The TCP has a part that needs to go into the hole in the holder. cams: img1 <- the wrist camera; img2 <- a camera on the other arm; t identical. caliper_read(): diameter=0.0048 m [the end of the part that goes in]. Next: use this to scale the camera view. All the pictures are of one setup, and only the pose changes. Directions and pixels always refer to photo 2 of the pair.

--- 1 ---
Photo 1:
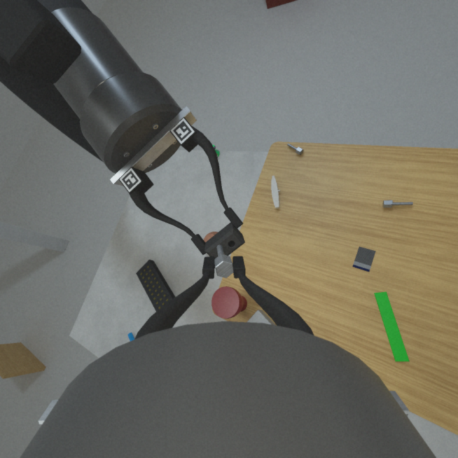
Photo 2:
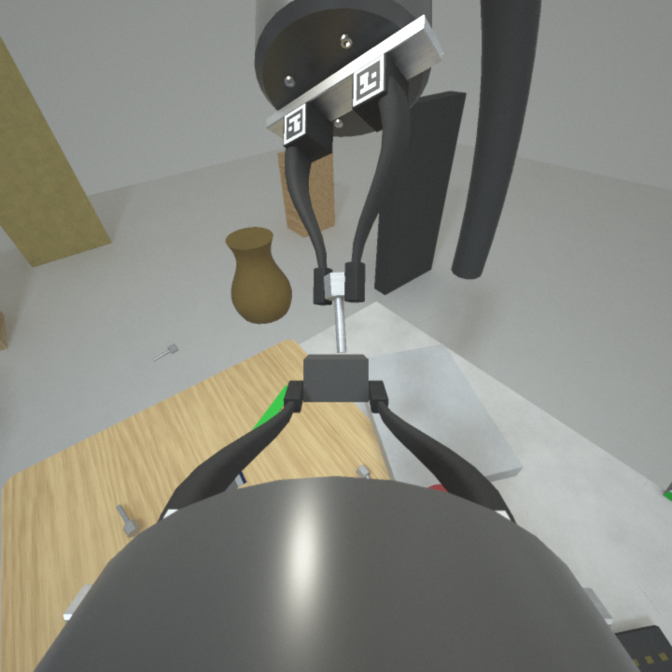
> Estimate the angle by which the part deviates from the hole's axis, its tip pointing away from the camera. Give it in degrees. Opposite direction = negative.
-3
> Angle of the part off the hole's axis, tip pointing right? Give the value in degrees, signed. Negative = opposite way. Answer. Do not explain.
3
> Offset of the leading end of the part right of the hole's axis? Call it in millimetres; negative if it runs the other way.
9.0
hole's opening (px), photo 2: (323, 354)

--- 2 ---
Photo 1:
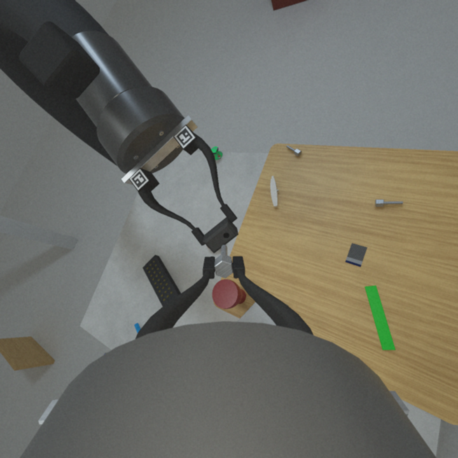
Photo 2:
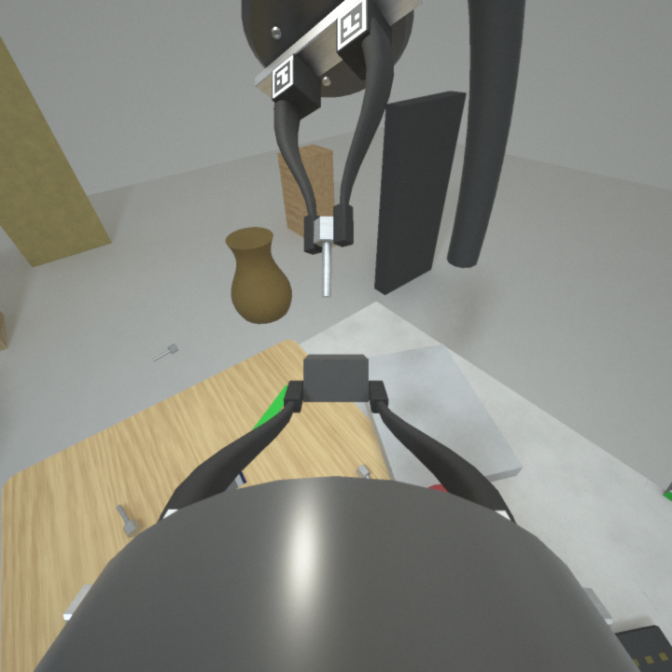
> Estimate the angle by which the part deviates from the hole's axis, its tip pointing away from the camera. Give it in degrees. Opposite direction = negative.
1
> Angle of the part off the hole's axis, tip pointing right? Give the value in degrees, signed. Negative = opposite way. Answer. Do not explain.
-1
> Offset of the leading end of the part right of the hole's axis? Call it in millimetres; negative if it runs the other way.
1.5
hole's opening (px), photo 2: (323, 354)

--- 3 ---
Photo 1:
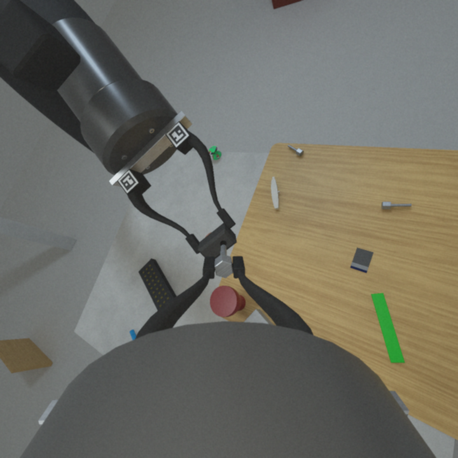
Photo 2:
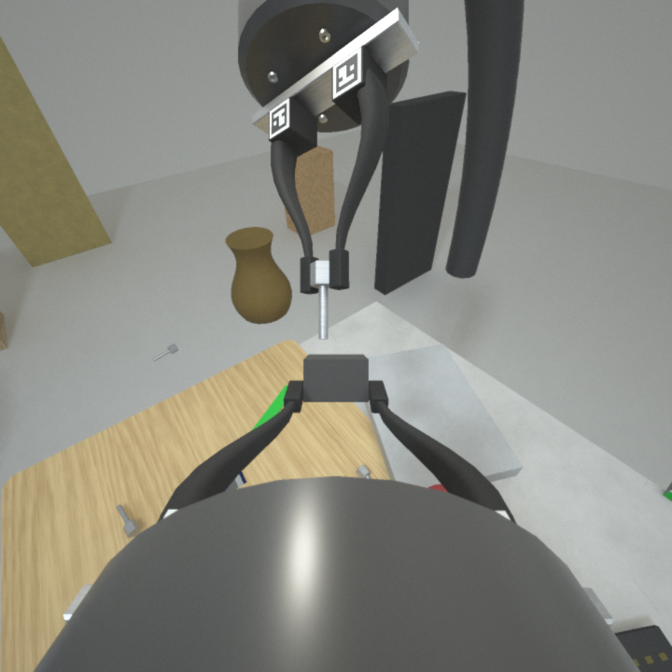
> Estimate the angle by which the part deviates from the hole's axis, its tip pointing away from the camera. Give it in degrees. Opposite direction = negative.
0
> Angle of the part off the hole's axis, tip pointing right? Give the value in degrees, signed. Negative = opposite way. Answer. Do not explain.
0
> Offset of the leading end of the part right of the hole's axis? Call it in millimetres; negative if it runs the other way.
0.0
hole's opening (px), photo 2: (323, 354)

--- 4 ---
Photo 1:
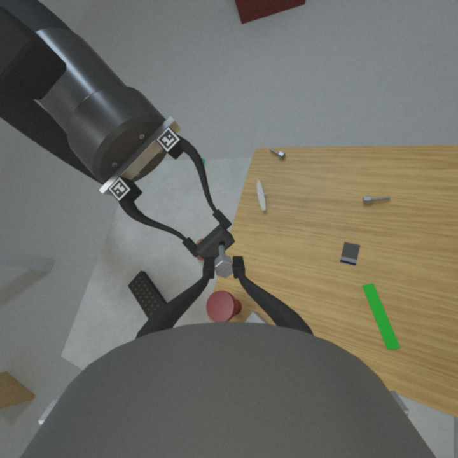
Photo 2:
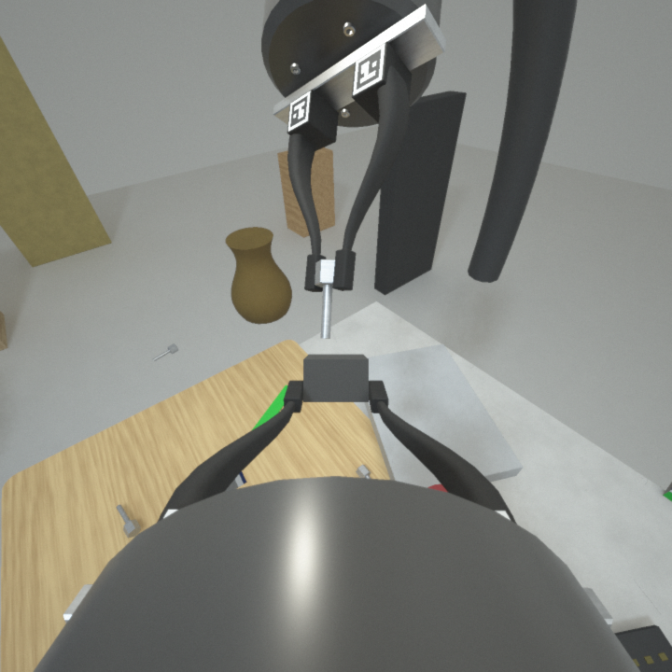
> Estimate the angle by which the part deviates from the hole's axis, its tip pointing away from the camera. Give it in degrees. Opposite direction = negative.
0
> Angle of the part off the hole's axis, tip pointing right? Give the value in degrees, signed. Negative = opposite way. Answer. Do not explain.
-3
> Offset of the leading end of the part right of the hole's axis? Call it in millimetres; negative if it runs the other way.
1.0
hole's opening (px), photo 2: (323, 354)
